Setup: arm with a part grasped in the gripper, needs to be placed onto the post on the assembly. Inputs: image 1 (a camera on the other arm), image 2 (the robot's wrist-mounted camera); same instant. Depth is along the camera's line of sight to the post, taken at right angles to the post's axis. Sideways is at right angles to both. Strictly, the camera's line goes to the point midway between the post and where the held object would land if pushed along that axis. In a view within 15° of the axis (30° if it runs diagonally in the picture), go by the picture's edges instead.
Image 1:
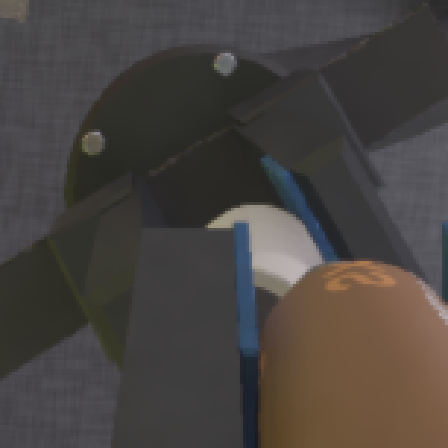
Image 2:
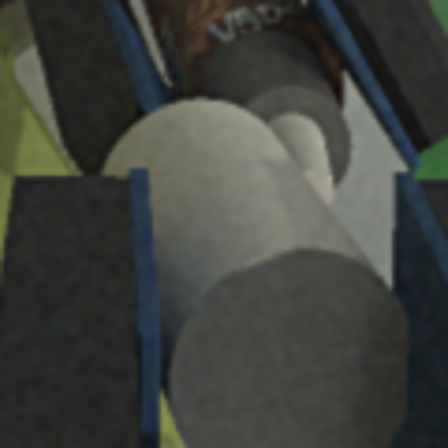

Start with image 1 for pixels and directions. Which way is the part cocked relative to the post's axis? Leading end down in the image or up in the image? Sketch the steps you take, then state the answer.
Leading end at (244, 356)
30 mm back along its center line: (258, 277)
If it were straight, that would be at (237, 291)
The difference has a component of 14.3 px up in the image
At about 8.1 px/mm, that's 14.3 / 8.1 = 1.8 mm
Its rear end leans asin(1.8 / 30) = 3° that way, so its leading end points down in the image
Answer: Down

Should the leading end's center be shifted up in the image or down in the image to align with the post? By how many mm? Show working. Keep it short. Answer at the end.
Leading end at (244, 356), post at (331, 301)
Gap along the axis ≈ 2.1 mm
Pushed straight on, it lands at (244, 362)
Its miss has a component of 61.0 px down in the image
Scale that way ≈ 10.11 px/mm
Offset = 61.0 / 10.11 = 6.0 mm
Answer: 6.0 mm up

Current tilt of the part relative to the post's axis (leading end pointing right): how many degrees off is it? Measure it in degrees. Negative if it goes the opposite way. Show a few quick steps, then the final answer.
Leading end at (244, 356)
30 mm back along its center line: (258, 277)
If it were straight, that would be at (237, 291)
The difference has a component of 20.3 px right
At about 7.56 px/mm, that's 20.3 / 7.56 = 2.7 mm
Its rear end leans asin(2.7 / 30) = 5° that way, so its leading end points left
Answer: -5

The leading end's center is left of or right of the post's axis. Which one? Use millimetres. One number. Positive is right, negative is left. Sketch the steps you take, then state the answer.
Leading end at (244, 356), post at (331, 301)
Gap along the axis ≈ 2.1 mm
Pushed straight on, it lands at (244, 362)
Its miss has a component of 88.2 px left
Scale that way ≈ 9.37 px/mm
Offset = 88.2 / 9.37 = 9.4 mm
Answer: -9.4

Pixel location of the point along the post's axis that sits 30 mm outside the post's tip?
(309, 245)

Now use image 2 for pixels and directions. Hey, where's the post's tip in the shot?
(312, 192)

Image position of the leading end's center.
(195, 198)

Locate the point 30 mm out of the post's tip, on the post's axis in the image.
(396, 361)

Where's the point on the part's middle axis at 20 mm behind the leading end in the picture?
(255, 305)

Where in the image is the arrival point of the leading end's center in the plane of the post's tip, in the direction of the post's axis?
(192, 189)

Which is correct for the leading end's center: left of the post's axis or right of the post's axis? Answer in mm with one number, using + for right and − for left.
-10.1
